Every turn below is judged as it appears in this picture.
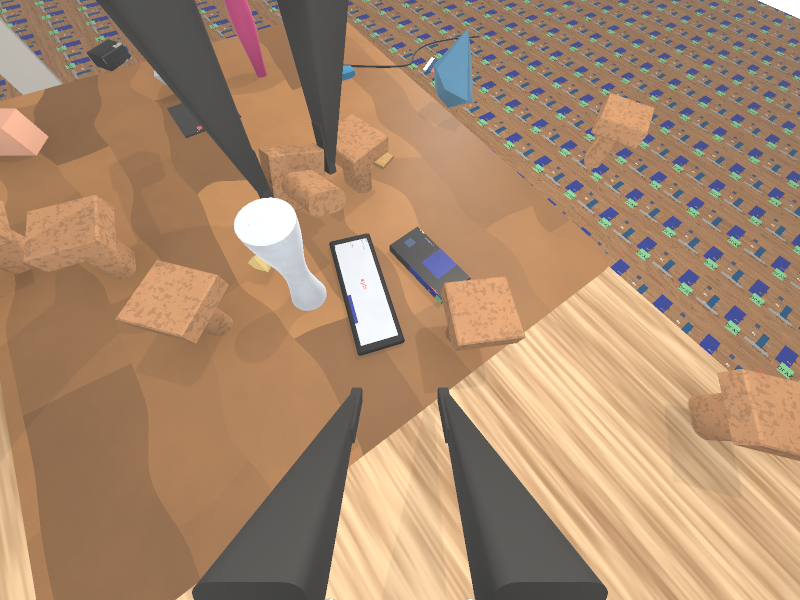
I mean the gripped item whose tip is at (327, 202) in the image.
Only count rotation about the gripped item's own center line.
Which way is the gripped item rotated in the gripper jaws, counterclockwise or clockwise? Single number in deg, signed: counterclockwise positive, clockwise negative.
-14.2
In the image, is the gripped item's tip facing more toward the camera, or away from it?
Toward
